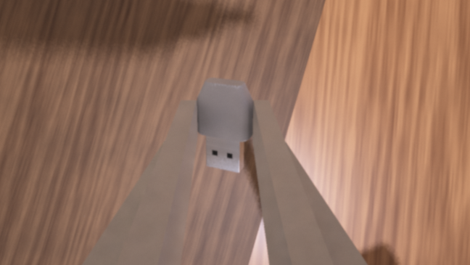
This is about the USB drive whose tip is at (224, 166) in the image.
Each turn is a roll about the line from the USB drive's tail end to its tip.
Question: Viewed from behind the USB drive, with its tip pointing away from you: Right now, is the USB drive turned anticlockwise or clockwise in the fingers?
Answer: clockwise
